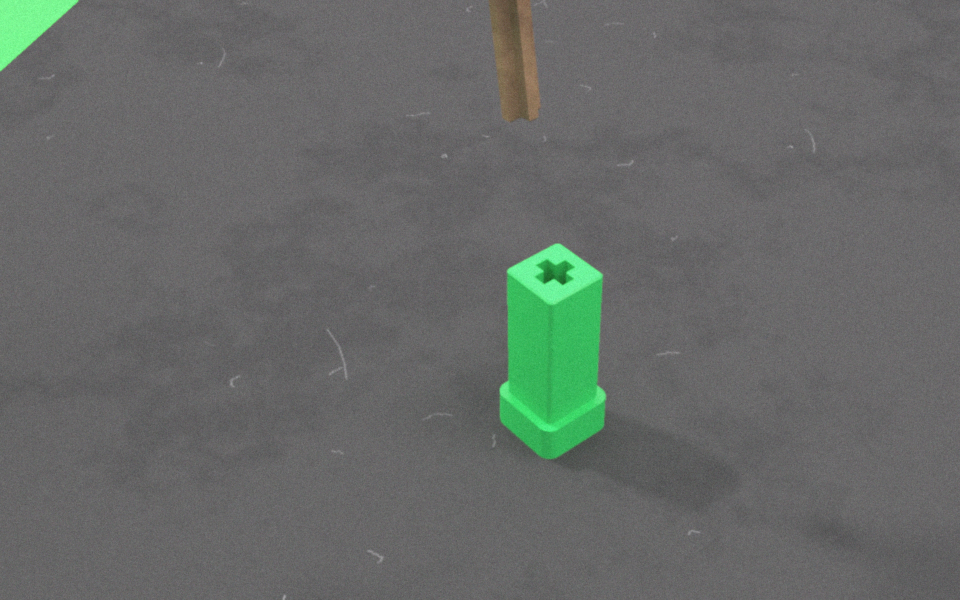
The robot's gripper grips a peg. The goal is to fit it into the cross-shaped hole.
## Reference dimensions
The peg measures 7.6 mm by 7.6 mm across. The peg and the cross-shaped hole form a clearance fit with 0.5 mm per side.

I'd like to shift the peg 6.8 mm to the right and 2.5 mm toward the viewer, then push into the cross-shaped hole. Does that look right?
No. Tilt the peg's upper end 6 degrees to the right and 6 degrees toward the viewer, pivoting on its lower end. Then make that move, and guide it straight in.

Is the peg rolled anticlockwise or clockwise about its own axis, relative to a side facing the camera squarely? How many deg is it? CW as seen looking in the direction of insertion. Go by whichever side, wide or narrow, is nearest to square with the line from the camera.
36 degrees anticlockwise
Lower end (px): x=521, y=115
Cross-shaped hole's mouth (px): x=554, y=272
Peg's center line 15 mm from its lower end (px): x=513, y=41
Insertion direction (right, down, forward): [0.02, 0.76, 0.65]
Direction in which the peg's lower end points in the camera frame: [0.12, 0.82, 0.56]
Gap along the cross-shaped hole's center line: 36.5 mm
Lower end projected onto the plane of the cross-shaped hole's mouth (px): x=522, y=264
